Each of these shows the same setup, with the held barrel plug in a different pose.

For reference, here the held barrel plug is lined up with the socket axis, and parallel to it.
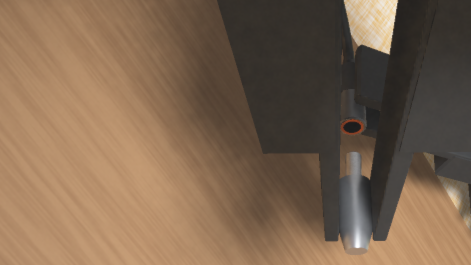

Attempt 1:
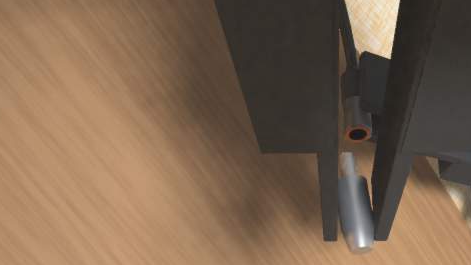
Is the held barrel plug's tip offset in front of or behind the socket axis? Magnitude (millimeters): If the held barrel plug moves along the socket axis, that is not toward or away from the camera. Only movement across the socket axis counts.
behind, 0.1 mm
